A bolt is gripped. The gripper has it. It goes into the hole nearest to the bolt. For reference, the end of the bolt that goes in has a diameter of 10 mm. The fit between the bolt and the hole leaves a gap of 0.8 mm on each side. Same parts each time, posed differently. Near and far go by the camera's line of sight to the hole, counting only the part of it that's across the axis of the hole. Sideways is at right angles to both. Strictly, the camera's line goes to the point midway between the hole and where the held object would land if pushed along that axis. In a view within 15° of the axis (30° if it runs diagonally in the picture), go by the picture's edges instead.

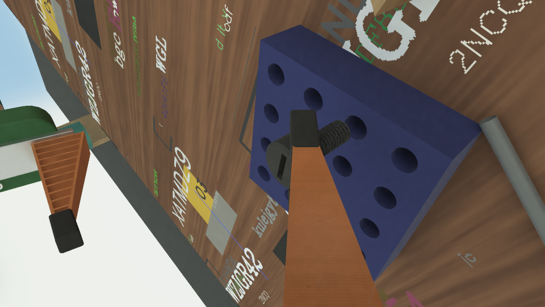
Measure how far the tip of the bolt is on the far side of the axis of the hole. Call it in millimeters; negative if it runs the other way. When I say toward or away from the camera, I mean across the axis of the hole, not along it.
-4.7
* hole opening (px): [355, 127]

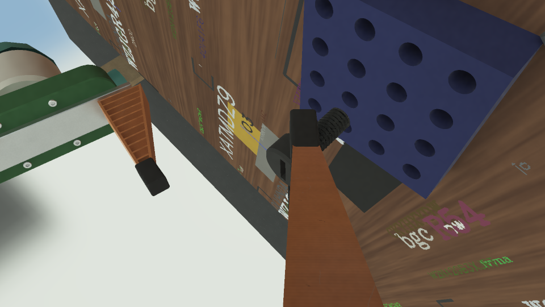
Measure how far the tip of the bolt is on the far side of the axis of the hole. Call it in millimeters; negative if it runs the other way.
0.2
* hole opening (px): [410, 54]

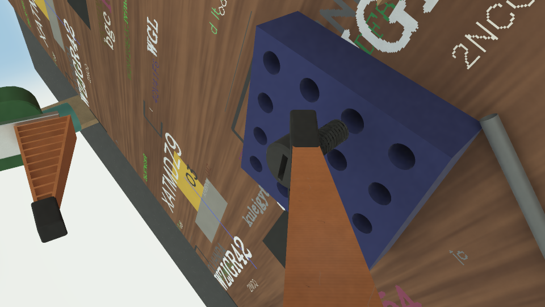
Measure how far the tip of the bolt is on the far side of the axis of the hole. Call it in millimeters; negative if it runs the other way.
0.0
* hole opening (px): [352, 121]

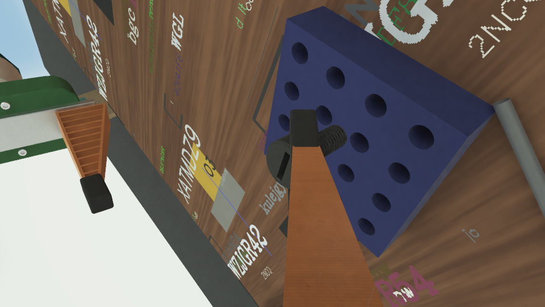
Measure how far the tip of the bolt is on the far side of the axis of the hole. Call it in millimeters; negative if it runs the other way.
-1.4
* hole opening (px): [375, 105]

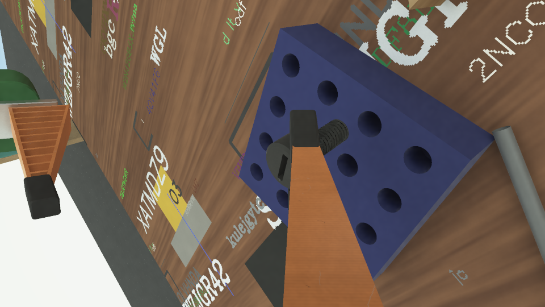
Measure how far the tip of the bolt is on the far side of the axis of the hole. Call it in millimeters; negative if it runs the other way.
2.8
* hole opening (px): [369, 124]
